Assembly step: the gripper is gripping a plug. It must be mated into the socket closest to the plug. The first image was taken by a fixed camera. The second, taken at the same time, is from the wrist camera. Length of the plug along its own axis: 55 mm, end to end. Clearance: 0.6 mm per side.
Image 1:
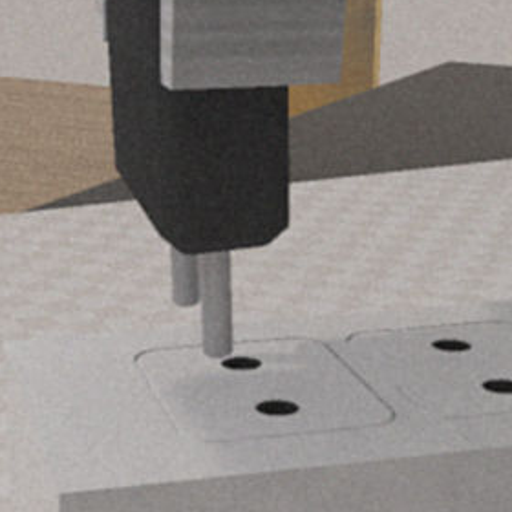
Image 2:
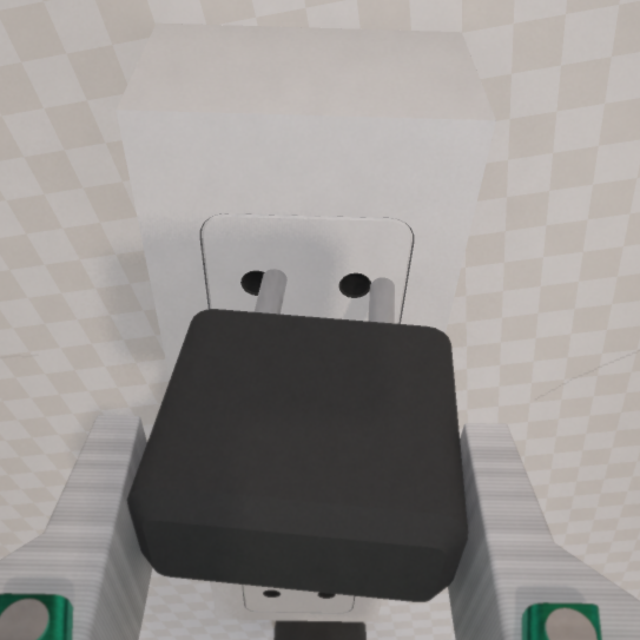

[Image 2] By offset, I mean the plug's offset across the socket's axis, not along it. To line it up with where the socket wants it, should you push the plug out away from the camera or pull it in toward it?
Push out

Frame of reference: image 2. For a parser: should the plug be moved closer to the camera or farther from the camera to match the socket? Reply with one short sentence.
It should be moved farther from the camera.

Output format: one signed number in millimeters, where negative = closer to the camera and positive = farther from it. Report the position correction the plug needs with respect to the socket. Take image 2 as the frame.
8

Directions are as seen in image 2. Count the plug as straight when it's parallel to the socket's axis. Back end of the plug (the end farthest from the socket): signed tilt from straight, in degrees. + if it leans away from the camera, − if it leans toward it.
-3°

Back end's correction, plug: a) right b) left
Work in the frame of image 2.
a

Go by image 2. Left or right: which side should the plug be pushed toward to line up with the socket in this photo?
left

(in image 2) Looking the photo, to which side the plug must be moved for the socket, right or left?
Left

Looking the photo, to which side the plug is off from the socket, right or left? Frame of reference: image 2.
Right
